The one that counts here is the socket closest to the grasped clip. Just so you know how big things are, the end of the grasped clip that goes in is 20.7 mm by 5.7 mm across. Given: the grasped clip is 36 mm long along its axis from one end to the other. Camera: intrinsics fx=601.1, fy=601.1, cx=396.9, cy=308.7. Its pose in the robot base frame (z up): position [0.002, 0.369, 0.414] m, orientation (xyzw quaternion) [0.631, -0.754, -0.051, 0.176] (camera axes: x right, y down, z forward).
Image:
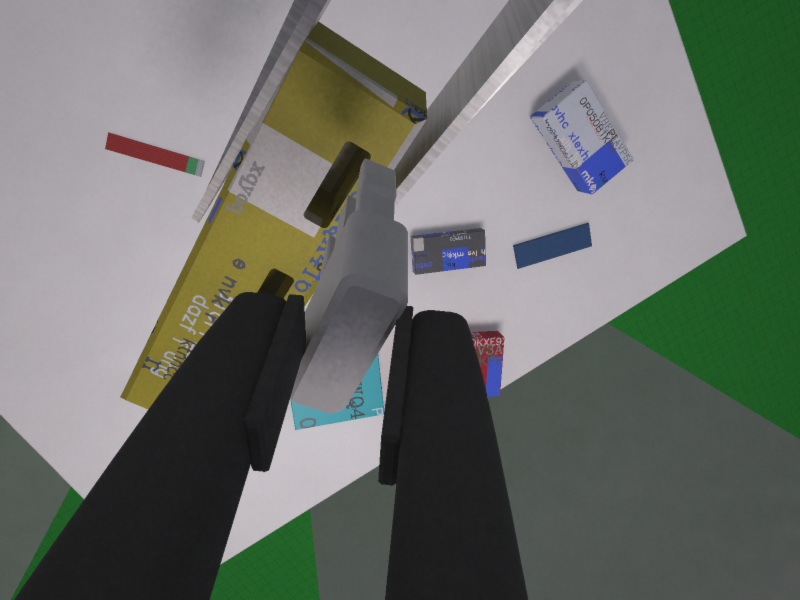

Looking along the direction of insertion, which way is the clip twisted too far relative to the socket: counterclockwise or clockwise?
counterclockwise
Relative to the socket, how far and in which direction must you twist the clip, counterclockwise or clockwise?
Twist it 8° clockwise.
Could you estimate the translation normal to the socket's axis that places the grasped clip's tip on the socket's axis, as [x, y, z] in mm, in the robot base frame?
[-7.3, 8.2, -4.2]
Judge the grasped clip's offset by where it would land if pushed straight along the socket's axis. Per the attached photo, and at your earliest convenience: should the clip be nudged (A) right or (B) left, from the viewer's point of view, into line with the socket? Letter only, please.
B
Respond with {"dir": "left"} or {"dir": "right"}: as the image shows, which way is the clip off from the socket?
{"dir": "right"}
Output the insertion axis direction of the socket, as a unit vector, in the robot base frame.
[0.25, -0.25, -0.93]
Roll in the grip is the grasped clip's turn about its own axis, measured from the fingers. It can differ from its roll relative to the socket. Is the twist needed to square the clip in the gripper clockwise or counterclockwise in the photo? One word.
counterclockwise
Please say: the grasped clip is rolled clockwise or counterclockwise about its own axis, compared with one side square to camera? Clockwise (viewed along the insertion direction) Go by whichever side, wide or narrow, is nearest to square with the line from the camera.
Clockwise
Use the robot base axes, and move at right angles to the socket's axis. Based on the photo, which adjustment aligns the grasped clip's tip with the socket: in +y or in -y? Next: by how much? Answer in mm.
+y, 8.2 mm
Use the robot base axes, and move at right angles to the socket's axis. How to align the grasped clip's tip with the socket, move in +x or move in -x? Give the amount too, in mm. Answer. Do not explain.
-x, 7.3 mm
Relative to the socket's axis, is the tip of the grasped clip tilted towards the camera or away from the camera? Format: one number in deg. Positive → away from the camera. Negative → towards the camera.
-6
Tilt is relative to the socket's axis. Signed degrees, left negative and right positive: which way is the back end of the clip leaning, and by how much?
+2°
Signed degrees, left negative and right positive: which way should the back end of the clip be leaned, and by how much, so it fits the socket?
-2°
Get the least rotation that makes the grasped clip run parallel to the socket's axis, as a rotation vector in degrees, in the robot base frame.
[0, 6, -1]
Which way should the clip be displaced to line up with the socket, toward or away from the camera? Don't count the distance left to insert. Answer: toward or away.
away
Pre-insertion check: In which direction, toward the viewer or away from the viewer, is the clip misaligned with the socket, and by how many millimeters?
Toward the viewer, 10.5 mm
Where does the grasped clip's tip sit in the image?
(359, 209)
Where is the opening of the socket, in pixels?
(336, 186)
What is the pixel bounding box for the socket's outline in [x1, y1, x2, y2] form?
[301, 139, 372, 230]
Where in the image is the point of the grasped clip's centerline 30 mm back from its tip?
(345, 325)
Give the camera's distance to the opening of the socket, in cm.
13.8 cm
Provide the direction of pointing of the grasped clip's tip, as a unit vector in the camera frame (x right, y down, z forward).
[0.01, -0.65, 0.76]
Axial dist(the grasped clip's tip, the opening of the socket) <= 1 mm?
No
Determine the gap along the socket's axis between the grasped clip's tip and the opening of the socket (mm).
30.5 mm
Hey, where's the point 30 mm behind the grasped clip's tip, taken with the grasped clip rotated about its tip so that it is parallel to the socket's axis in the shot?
(342, 307)
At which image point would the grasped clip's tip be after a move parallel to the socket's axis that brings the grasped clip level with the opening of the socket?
(370, 148)
